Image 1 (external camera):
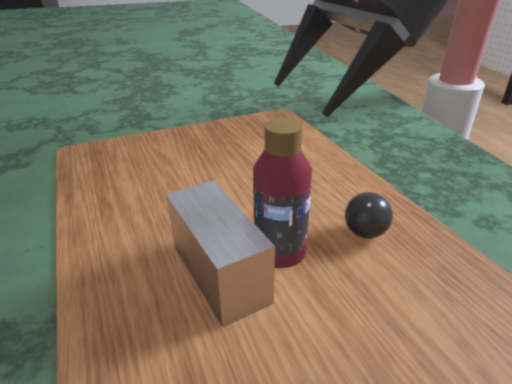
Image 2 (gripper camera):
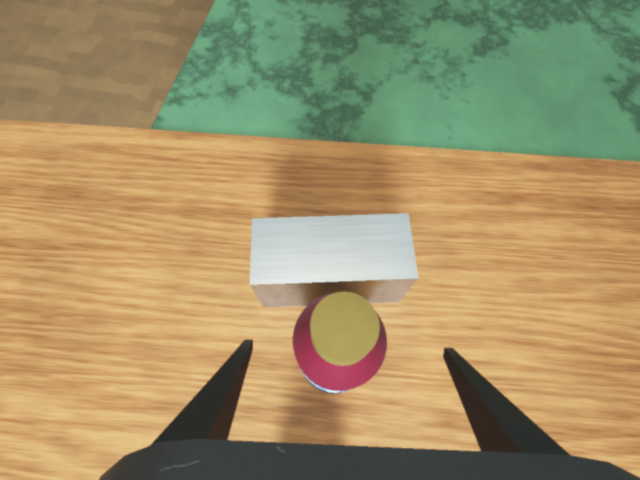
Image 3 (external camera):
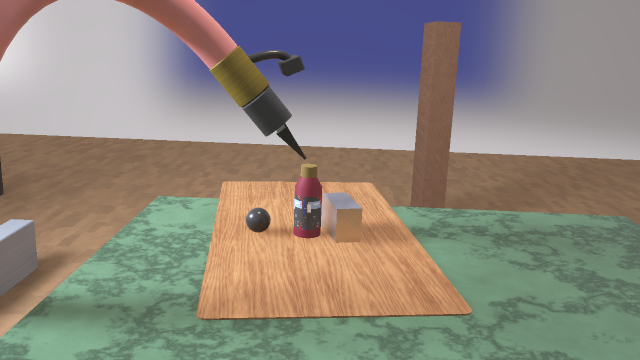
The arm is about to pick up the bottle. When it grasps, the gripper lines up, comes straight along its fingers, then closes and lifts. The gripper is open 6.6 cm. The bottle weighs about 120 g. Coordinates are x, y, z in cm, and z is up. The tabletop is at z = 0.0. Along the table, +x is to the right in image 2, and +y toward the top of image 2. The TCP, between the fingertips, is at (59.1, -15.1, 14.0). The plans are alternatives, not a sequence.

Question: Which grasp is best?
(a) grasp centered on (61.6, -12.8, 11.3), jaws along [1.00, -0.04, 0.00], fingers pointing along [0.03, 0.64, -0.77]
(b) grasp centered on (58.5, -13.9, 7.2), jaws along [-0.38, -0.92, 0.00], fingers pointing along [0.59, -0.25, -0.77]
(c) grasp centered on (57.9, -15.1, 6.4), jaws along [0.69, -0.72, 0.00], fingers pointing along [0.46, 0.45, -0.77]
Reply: (b)

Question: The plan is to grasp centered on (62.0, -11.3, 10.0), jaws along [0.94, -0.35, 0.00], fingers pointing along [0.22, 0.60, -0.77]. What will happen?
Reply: It slips out as the fingers close.

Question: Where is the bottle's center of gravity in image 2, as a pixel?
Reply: (336, 347)

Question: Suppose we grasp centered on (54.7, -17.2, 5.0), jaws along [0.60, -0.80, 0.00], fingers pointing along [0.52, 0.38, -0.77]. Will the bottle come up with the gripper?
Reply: No.

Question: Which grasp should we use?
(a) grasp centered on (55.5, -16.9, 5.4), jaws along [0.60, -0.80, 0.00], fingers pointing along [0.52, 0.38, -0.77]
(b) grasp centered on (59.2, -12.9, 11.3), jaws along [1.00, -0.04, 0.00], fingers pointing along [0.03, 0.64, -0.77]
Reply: (b)

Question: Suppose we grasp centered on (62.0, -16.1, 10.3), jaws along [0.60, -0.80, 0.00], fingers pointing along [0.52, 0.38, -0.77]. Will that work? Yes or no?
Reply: No
